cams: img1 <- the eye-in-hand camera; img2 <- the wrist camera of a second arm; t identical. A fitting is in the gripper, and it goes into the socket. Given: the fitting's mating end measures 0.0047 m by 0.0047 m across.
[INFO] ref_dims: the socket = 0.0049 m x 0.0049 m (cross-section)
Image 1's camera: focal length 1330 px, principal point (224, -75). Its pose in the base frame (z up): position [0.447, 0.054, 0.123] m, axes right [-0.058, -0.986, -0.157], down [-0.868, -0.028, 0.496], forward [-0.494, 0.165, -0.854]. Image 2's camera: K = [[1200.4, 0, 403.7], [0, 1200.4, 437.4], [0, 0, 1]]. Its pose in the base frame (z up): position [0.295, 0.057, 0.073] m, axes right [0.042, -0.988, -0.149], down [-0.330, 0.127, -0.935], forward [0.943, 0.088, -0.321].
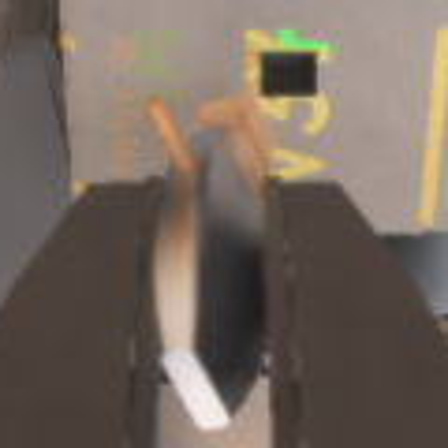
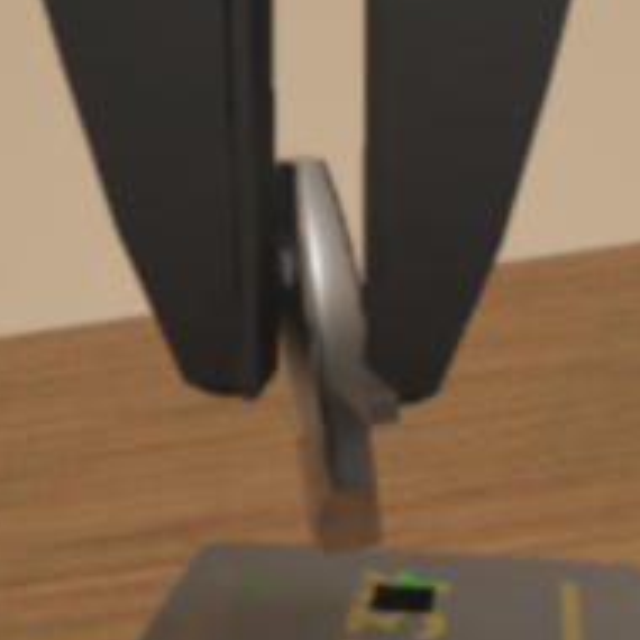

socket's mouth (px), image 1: (288, 73)
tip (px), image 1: (238, 119)
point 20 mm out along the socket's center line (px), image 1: (303, 237)
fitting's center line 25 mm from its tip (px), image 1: (202, 347)
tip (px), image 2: (345, 540)
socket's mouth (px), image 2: (402, 598)
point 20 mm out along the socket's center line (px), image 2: (407, 351)
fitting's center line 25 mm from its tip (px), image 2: (306, 211)
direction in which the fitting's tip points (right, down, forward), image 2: [0.09, 0.95, 0.30]
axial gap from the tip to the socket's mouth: 5.1 mm
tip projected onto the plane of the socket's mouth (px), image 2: (345, 600)
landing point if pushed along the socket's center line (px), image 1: (236, 82)
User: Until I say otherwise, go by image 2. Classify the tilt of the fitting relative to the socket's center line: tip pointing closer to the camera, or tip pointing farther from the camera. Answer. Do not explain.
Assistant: closer
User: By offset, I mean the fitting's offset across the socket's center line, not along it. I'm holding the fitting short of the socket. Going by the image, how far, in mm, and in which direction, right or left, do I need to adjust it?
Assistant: 4.5 mm, right
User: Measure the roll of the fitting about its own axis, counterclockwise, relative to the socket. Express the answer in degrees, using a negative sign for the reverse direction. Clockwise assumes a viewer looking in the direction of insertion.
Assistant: 22
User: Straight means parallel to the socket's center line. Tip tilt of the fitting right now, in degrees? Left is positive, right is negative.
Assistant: -6°
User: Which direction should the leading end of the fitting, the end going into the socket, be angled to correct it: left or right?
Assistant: left
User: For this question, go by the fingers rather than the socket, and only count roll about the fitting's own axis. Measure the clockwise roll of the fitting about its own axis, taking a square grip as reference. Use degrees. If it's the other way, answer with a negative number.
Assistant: -22
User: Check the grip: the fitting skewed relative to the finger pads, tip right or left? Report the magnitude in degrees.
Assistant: right, 7°
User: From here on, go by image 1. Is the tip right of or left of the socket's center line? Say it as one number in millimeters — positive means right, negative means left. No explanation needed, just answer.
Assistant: -4.5
